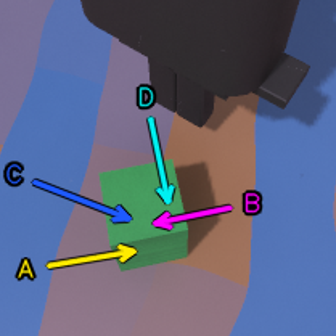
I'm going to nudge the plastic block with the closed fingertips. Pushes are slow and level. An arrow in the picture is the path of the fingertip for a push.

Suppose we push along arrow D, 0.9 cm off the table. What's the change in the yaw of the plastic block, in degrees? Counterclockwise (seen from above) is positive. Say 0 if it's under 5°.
-36

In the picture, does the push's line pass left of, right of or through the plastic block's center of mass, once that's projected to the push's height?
Right of it

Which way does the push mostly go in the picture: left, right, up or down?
down
